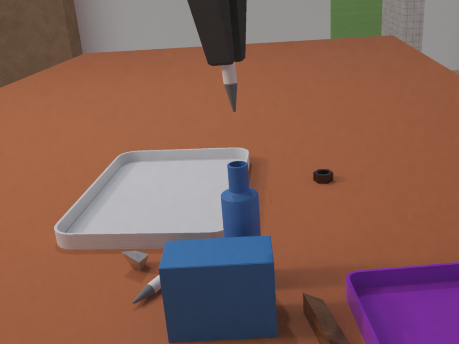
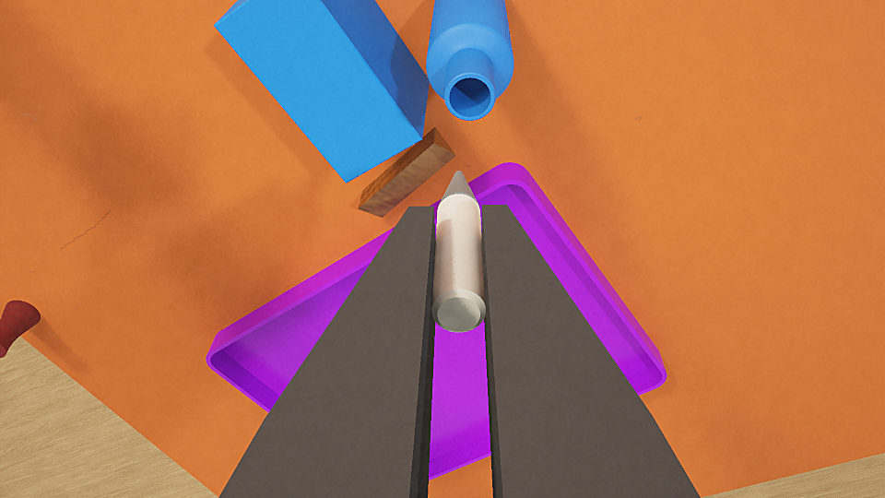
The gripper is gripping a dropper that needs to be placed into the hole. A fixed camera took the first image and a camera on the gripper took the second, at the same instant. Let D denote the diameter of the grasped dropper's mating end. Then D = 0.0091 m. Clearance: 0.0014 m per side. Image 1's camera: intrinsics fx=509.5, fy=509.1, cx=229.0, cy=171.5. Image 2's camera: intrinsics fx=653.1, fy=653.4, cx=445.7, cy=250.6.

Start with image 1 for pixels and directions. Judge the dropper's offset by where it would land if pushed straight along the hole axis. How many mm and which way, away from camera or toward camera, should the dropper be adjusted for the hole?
4 mm away from the camera.

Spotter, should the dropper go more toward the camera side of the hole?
No

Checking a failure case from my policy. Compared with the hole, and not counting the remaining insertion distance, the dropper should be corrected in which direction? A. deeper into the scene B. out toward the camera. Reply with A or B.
A

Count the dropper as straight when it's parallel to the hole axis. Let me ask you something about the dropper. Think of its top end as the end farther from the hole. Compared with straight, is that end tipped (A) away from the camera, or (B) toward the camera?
A

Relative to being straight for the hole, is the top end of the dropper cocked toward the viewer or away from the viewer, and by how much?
Away from the viewer, 3°

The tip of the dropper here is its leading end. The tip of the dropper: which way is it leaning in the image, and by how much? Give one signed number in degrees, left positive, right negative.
-4°
